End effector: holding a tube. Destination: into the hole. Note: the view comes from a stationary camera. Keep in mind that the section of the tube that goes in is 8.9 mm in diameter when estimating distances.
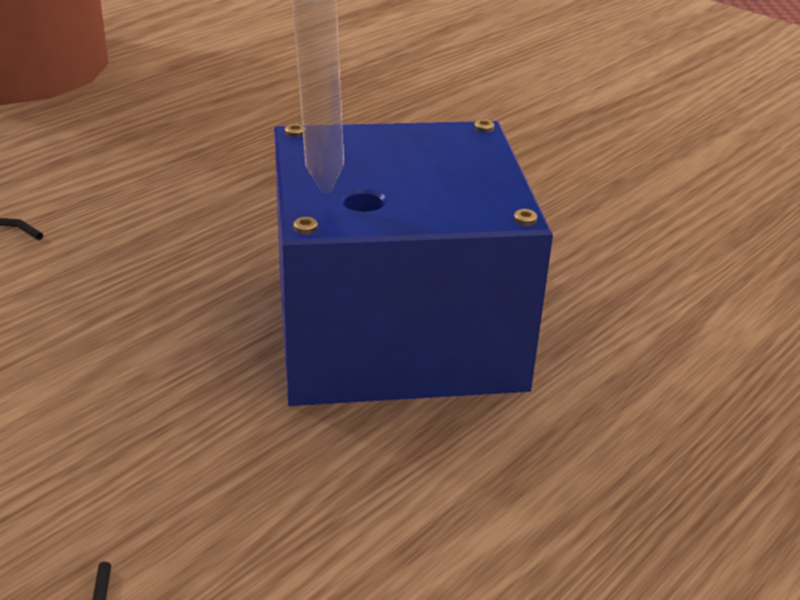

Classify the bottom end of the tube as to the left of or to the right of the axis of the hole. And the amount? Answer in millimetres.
8.8 mm left

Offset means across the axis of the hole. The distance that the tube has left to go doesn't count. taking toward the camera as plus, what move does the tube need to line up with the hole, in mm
-2.0 mm

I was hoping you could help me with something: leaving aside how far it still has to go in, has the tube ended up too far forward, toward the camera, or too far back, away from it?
forward

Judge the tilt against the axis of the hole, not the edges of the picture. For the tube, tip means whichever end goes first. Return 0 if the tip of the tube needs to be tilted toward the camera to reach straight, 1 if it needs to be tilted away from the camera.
0

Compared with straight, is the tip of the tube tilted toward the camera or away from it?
The tip is tilted 9° away from the camera.

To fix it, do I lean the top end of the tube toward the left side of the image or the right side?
Right side

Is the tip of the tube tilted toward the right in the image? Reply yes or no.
yes

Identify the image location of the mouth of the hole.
(363, 200)

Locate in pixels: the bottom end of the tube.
(326, 191)

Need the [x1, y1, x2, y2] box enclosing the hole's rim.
[343, 190, 383, 210]

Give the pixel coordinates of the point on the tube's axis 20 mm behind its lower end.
(322, 119)

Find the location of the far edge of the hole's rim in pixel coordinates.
(363, 190)

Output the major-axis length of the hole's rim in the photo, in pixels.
40

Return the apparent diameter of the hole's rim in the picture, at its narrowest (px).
20

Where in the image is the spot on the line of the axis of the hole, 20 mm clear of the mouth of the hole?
(364, 123)

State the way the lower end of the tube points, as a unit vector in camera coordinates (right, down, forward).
[0.00, 0.73, 0.69]

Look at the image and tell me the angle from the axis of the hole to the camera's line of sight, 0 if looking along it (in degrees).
60

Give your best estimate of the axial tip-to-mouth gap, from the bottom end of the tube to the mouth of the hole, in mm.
3.4

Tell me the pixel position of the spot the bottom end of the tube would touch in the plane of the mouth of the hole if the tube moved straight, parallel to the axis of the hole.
(326, 203)

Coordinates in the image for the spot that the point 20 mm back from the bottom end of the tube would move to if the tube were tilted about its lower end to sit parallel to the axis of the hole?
(326, 113)
